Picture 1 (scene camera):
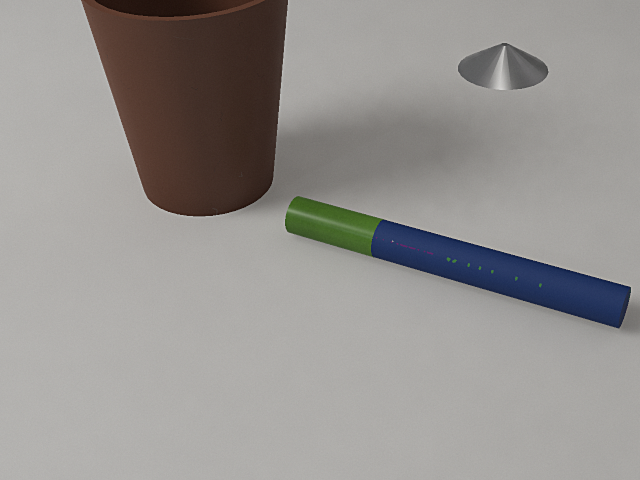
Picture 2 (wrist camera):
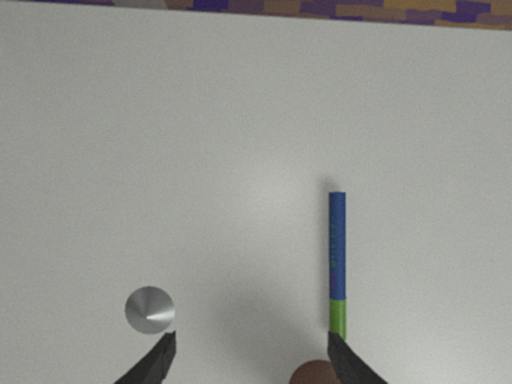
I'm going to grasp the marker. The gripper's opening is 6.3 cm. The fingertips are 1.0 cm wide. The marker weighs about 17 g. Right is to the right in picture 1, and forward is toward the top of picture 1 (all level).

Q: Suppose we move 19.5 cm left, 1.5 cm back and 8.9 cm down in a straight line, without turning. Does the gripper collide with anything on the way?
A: No.
